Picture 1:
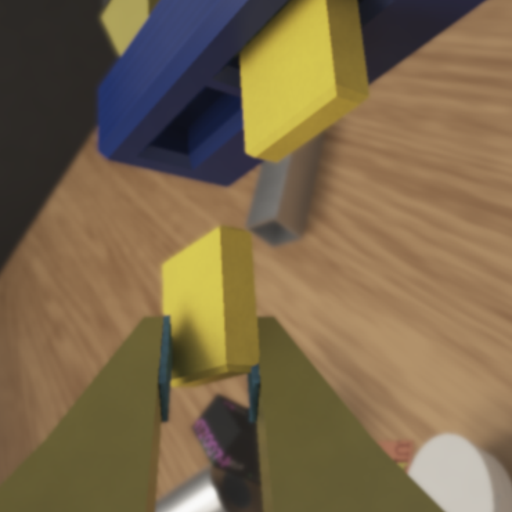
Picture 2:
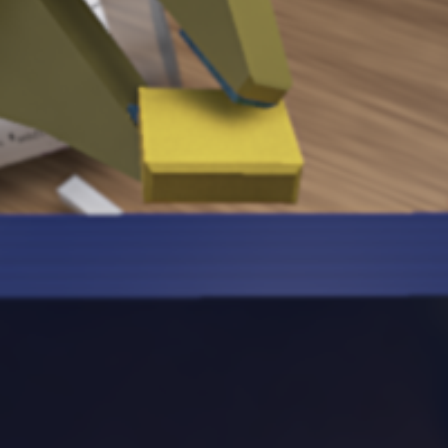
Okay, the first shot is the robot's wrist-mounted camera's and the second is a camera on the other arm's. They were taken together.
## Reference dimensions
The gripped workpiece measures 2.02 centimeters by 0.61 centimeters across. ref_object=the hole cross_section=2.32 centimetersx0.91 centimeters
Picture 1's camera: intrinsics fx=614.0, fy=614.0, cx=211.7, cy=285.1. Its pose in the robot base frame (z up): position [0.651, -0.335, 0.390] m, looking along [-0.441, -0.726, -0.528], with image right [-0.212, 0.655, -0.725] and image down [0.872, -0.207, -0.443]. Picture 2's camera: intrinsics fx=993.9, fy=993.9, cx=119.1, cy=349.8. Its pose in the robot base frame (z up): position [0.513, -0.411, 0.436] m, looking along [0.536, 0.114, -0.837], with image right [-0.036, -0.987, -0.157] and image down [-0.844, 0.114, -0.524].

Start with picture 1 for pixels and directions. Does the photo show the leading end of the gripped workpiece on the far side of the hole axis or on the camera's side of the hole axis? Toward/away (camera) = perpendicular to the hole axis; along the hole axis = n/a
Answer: camera's side
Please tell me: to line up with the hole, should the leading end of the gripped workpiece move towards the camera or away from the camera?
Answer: away
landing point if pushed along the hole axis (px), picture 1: (199, 124)
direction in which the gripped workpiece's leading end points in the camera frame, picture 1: [-0.04, -0.96, 0.28]
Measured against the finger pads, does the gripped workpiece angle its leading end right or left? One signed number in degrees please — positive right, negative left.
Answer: -2
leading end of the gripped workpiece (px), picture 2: (222, 187)
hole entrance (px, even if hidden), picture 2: (267, 306)
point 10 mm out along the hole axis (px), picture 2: (256, 255)
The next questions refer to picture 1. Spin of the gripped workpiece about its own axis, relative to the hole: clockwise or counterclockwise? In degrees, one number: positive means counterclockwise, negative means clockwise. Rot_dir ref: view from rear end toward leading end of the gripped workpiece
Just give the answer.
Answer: 1
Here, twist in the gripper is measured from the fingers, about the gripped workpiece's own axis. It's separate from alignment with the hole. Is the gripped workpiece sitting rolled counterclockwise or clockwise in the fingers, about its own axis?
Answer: clockwise
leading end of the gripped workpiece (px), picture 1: (204, 244)
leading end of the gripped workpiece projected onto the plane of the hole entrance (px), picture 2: (244, 296)
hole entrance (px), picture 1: (198, 133)
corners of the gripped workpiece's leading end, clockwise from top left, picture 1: (169, 258), (221, 224), (243, 228), (189, 261)
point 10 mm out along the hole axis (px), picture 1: (199, 181)
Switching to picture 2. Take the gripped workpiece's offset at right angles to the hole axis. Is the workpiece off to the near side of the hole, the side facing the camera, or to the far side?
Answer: near
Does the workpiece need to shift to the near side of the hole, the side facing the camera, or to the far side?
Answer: far
